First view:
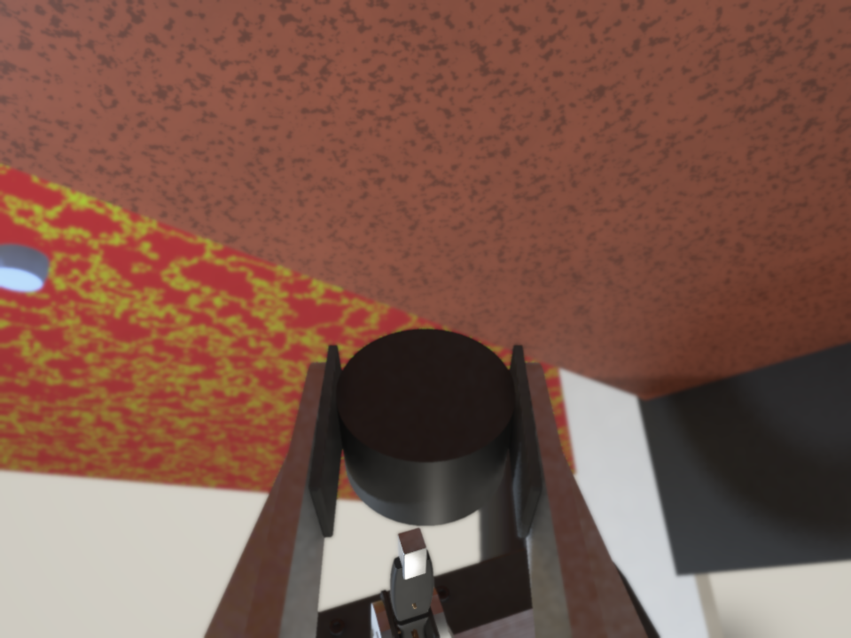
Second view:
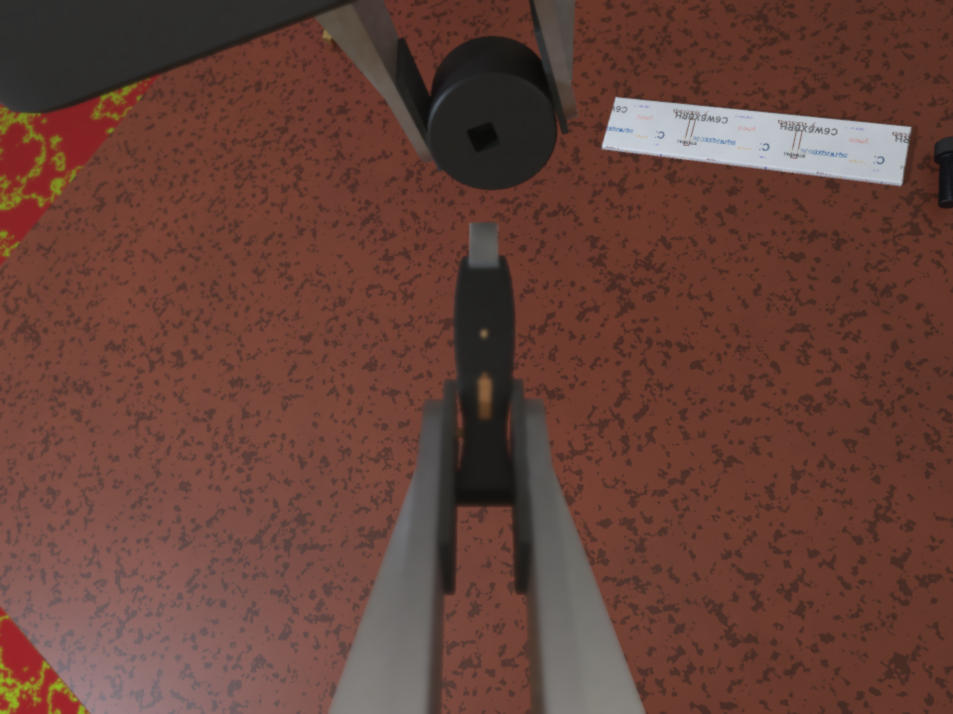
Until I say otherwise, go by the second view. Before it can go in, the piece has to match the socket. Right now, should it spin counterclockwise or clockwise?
counterclockwise
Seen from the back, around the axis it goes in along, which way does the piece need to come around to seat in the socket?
Counterclockwise
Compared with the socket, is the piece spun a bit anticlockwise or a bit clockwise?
clockwise
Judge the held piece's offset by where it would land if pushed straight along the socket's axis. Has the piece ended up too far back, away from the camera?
Yes
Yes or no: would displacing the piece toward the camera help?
Yes
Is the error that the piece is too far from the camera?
Yes
